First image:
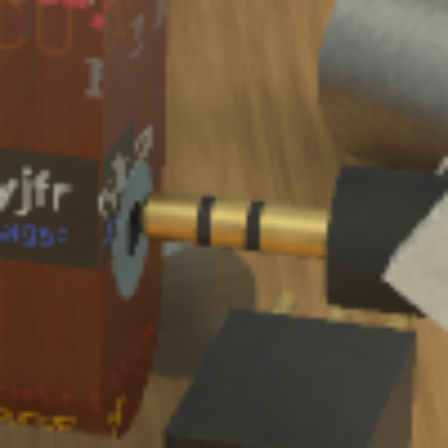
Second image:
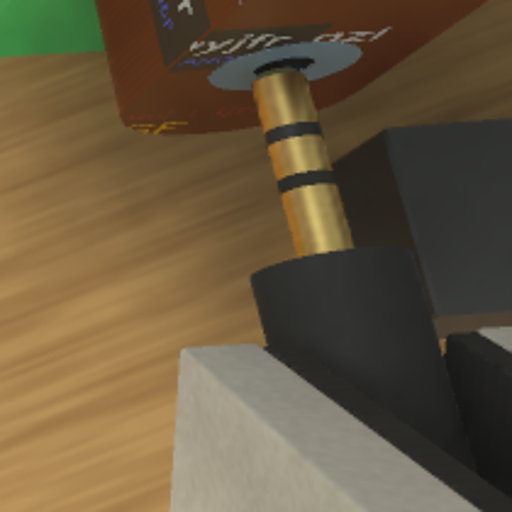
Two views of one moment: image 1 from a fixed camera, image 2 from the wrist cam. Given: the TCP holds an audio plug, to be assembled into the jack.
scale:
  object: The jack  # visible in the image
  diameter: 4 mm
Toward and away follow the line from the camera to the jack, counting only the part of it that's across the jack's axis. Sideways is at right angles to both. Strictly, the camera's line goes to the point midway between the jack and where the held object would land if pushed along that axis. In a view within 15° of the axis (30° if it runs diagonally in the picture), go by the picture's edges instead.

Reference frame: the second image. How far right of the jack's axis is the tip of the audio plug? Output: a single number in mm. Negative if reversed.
-0.6
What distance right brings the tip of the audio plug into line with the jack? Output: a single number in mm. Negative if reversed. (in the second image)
+0.6
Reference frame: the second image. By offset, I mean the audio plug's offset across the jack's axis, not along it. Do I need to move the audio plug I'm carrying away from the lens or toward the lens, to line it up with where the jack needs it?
I need to move it away from the lens.
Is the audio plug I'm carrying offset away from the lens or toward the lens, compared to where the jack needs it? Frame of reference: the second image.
It's offset toward the lens.
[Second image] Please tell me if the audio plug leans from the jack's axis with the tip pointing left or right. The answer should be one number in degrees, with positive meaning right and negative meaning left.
-1.1
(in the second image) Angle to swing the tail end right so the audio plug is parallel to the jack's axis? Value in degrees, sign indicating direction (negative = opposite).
-1.1
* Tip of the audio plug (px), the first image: (143, 213)
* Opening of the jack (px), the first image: (133, 229)
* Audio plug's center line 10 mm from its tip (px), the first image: (282, 229)
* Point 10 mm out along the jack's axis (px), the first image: (269, 246)
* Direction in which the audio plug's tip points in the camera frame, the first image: [-0.98, -0.13, 0.16]
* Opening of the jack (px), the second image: (283, 66)
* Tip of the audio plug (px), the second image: (276, 73)
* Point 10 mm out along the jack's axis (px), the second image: (318, 200)
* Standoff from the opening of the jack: 1.2 mm
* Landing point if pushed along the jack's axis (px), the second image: (272, 57)
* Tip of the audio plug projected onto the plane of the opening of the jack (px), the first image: (127, 211)
